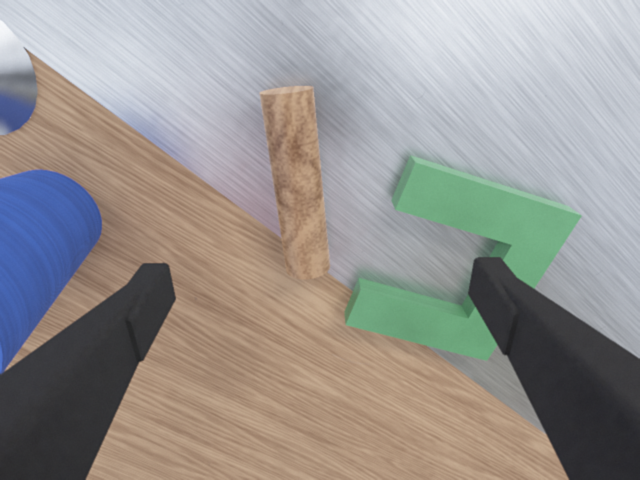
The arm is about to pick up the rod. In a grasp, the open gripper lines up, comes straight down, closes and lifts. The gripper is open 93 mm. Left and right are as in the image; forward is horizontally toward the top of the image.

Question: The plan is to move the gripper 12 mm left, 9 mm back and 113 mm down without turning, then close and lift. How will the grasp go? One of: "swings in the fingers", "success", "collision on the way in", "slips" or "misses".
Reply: success

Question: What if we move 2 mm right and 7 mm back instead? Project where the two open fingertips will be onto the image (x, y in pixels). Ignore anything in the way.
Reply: (182, 300) and (472, 295)

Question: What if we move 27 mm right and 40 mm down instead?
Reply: (271, 228) and (503, 224)
